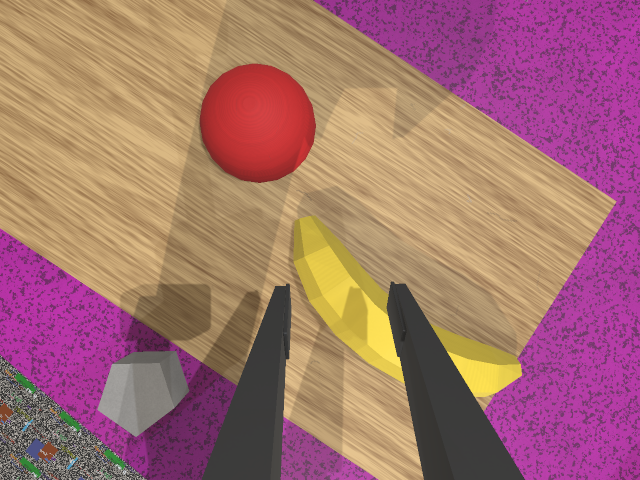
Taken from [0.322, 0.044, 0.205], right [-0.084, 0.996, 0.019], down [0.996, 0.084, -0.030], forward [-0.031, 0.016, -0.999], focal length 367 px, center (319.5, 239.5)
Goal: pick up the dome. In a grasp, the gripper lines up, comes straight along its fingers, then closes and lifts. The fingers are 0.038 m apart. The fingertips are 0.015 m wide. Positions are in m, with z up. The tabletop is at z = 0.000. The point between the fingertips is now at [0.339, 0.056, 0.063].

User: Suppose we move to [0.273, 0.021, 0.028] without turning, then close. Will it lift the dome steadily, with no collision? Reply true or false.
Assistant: false

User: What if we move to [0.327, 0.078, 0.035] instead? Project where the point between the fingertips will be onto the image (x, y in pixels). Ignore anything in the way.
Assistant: [385, 268]

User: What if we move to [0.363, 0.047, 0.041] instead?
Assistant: [311, 342]

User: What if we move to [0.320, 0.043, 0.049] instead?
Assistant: [310, 245]
